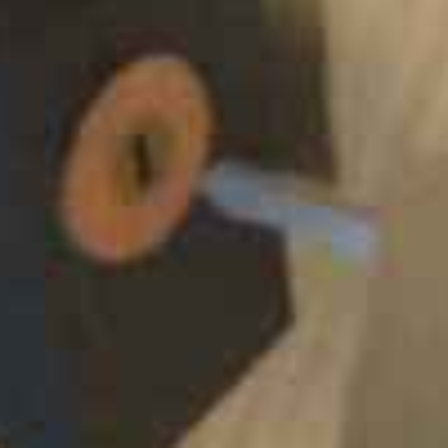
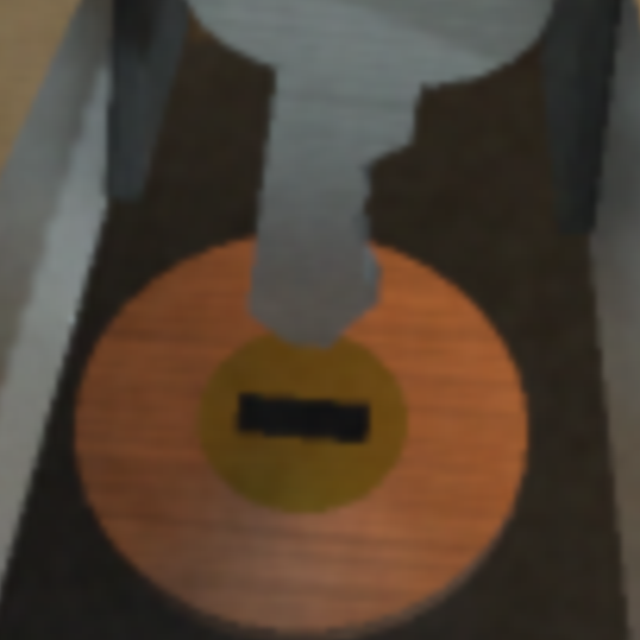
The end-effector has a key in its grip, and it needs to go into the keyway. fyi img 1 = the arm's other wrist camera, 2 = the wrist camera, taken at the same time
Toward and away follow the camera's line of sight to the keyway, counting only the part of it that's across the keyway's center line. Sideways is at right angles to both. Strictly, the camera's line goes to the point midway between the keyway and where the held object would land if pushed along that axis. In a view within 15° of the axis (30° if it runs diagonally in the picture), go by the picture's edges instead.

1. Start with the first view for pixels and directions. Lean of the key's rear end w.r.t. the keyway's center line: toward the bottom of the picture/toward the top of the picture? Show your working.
Leading end at (203, 178)
20 mm back along its center line: (336, 228)
If it were straight, that would be at (336, 221)
The difference has a component of 6.8 px toward the bottom of the picture
At about 7.48 px/mm, that's 6.8 / 7.48 = 0.9 mm
Its rear end leans asin(0.9 / 20) = 3° that way, so its leading end points toward the top of the picture
Final answer: Down
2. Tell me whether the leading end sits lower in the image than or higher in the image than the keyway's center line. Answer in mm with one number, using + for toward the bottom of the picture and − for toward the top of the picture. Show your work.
Leading end at (203, 178), keyway at (142, 160)
Gap along the axis ≈ 9.8 mm
Pushed straight in, it lands at (145, 157)
Its miss has a component of 3.2 px toward the top of the picture
Scale that way ≈ 6.84 px/mm
Offset = 3.2 / 6.84 = 0.5 mm
Final answer: -0.5
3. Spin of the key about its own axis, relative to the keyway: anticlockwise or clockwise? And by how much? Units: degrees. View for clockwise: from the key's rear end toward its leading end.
1 degree anticlockwise
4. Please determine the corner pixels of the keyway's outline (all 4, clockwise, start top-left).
(131, 139), (145, 128), (153, 179), (139, 190)
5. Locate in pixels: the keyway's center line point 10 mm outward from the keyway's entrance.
(202, 181)
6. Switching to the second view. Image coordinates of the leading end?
(309, 329)
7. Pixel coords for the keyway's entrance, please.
(303, 418)
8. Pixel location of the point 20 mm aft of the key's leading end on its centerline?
(340, 141)
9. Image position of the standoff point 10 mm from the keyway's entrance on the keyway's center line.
(308, 335)
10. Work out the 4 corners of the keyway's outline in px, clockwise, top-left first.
(239, 392), (371, 404), (367, 445), (234, 433)
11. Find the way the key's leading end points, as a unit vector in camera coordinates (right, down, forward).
[-0.14, 0.68, 0.72]
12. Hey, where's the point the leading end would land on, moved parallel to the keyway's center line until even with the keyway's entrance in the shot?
(303, 410)
